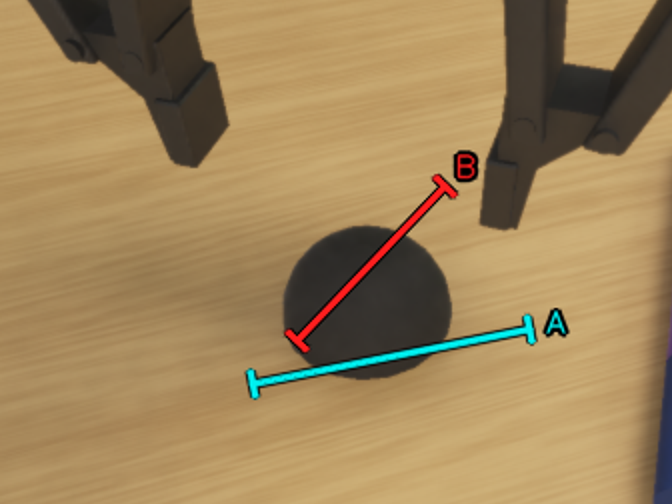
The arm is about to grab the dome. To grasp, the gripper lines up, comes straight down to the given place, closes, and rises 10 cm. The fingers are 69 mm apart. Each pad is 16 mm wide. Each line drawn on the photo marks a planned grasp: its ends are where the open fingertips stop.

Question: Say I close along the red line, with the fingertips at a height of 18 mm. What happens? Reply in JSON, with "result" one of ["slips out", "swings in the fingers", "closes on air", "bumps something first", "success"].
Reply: {"result": "slips out"}
